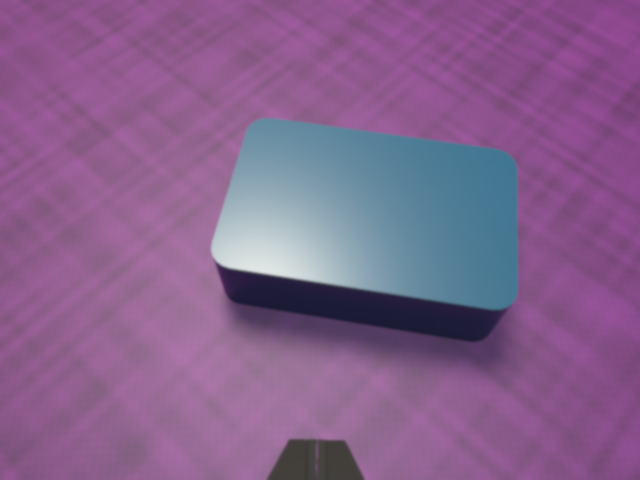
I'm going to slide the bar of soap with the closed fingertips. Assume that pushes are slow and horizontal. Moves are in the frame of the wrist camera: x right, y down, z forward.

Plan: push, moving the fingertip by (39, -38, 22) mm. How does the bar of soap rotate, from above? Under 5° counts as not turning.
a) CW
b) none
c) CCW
c
